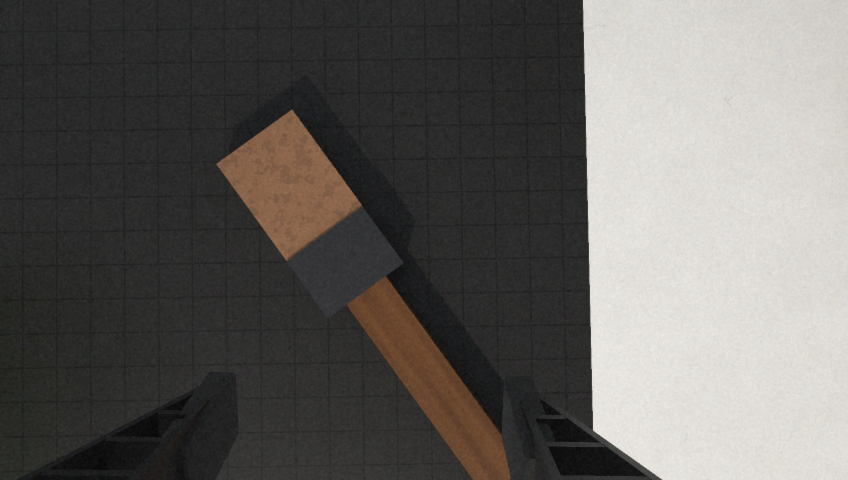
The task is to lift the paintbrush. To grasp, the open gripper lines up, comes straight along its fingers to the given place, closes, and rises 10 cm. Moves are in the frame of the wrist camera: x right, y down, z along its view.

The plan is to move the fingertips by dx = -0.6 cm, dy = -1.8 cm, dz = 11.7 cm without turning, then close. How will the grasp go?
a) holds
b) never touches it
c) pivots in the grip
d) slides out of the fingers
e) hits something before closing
e

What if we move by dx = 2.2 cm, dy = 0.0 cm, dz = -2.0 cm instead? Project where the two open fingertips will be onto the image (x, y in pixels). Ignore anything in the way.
(328, 428) and (632, 432)
